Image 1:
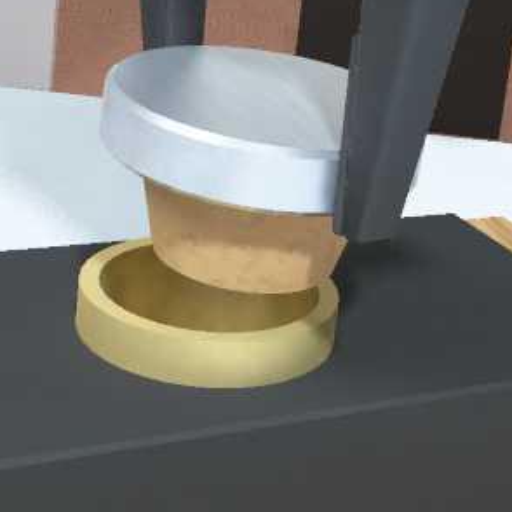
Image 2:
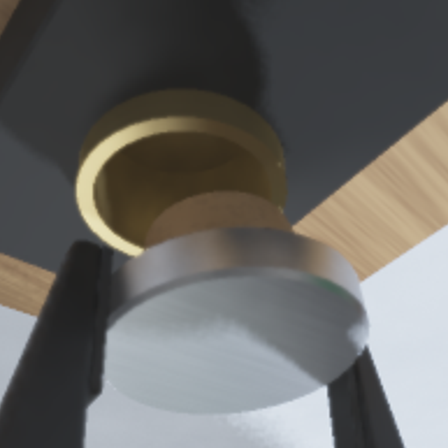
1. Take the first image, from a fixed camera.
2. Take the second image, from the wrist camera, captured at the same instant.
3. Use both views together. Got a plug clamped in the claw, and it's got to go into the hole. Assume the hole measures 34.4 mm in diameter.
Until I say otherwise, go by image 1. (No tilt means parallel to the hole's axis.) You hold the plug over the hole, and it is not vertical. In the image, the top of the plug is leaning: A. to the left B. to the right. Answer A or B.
B
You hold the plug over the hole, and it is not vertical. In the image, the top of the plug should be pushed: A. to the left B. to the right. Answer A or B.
A
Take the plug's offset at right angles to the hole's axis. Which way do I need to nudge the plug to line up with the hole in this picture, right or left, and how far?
Left, 5 mm
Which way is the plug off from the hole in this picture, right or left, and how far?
Right, 5 mm
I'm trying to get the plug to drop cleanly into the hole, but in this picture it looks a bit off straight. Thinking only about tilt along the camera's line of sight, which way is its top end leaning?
Toward the camera
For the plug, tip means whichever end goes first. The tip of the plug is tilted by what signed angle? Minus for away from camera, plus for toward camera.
-1.7°
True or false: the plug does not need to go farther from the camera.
False
